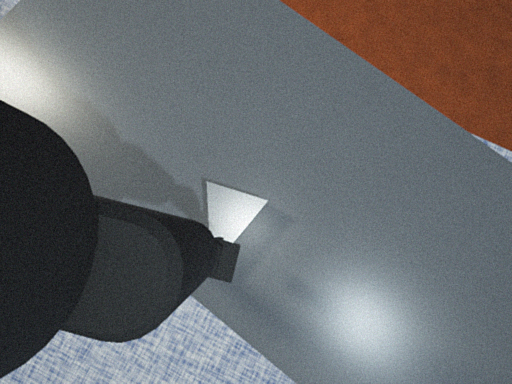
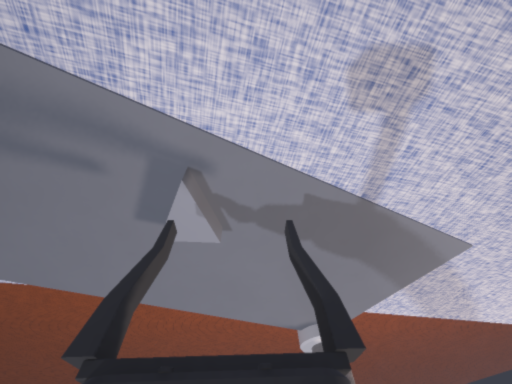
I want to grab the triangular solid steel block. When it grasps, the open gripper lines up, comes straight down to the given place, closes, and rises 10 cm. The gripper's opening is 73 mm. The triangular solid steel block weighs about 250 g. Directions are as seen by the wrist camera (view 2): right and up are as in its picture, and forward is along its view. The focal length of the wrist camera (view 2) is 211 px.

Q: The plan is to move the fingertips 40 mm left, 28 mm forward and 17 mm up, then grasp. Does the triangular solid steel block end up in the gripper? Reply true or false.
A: true

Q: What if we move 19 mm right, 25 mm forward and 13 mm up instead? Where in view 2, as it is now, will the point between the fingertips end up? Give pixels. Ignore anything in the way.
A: (258, 204)

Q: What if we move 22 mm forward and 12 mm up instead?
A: (234, 205)

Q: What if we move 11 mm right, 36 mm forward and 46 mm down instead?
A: (249, 274)

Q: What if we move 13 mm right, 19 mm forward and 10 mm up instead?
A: (251, 208)

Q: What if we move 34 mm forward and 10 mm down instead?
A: (236, 232)

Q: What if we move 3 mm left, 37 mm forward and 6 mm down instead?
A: (233, 226)

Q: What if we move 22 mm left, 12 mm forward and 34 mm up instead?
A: (203, 177)

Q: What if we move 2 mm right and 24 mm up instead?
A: (233, 190)
